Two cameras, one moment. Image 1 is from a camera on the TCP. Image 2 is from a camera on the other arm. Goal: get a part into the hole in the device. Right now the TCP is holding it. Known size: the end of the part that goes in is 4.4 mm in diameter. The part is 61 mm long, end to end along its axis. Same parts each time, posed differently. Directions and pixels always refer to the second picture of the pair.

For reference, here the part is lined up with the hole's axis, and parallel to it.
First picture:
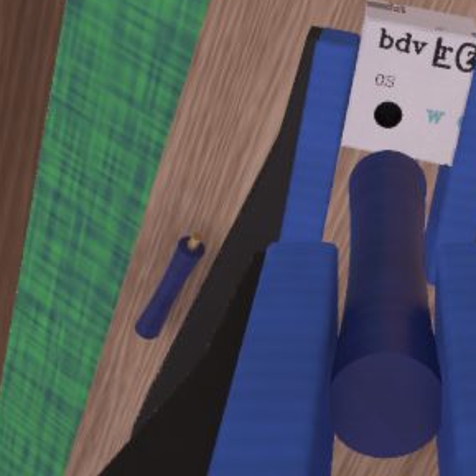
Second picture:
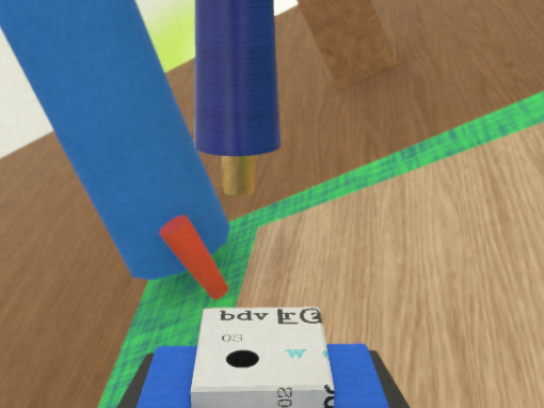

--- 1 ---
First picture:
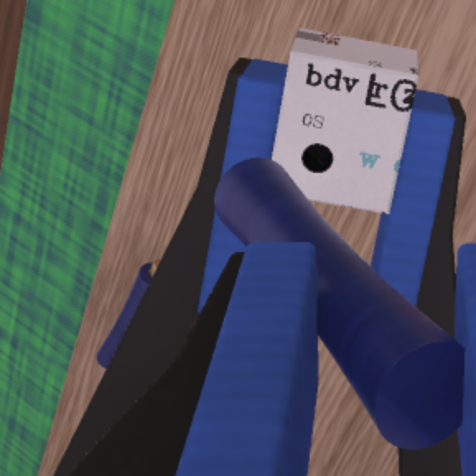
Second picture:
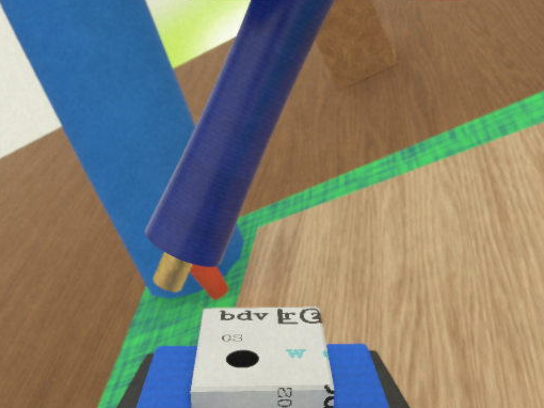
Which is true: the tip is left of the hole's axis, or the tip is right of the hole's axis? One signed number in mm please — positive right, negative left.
-10.7

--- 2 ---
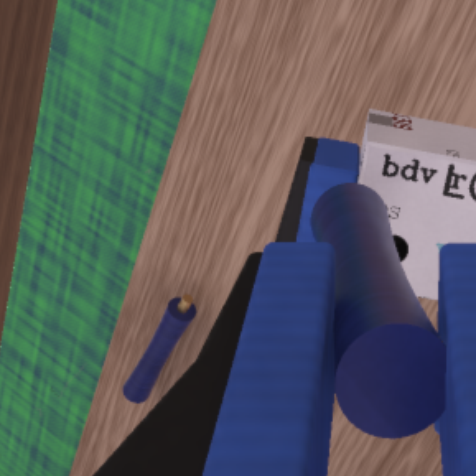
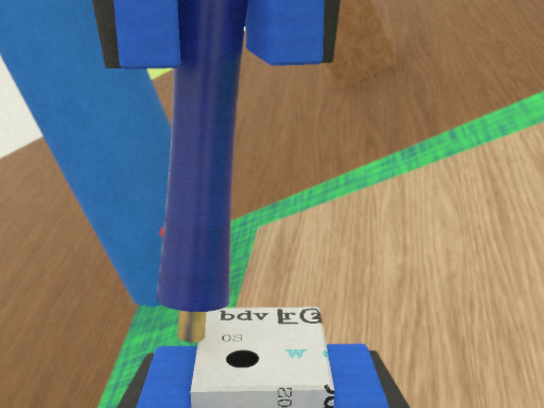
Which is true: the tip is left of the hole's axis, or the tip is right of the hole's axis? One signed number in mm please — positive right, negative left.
-8.0
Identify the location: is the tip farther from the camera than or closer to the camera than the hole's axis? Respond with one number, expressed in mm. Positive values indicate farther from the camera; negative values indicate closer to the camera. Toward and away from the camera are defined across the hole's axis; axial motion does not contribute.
6.3

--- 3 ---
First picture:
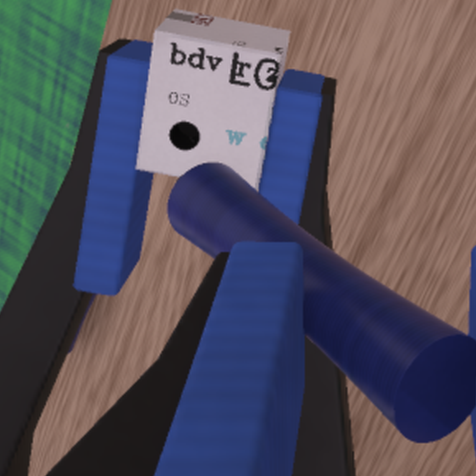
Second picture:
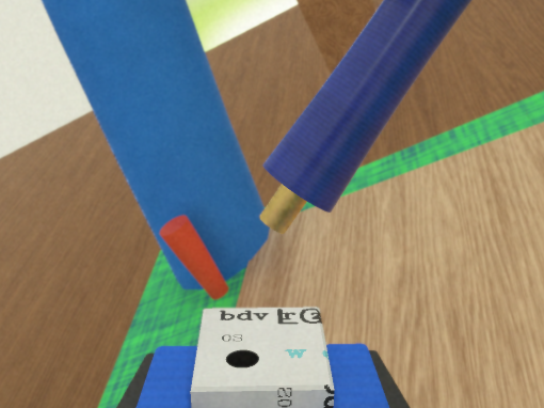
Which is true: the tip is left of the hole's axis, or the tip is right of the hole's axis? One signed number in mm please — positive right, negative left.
4.6
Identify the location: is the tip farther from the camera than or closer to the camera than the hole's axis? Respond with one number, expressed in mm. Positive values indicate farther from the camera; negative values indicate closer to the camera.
0.8

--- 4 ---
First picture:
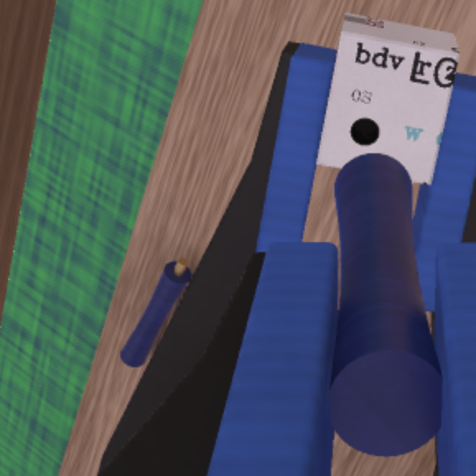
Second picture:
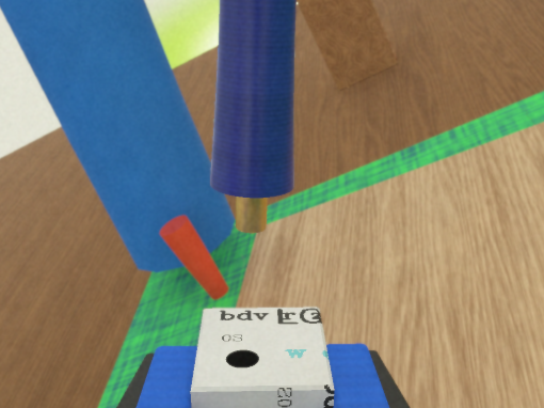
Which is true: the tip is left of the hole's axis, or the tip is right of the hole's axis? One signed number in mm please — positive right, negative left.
1.6
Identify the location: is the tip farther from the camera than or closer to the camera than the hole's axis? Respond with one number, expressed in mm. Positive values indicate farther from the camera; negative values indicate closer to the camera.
0.4
